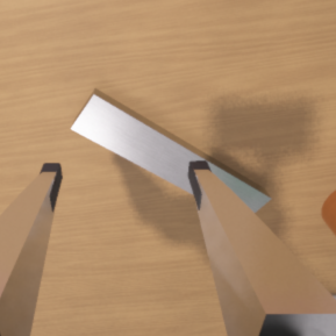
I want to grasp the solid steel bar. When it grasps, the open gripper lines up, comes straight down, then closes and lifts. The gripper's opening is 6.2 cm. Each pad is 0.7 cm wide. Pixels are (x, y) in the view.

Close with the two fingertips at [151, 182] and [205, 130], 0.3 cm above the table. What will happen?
It's held firmly, and lifts cleanly.
